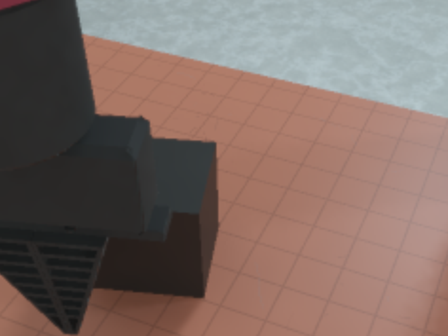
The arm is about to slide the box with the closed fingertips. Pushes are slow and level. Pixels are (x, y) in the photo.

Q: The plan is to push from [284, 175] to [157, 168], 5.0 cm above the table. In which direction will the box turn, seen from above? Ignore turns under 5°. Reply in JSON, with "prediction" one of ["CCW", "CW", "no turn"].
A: {"prediction": "CCW"}
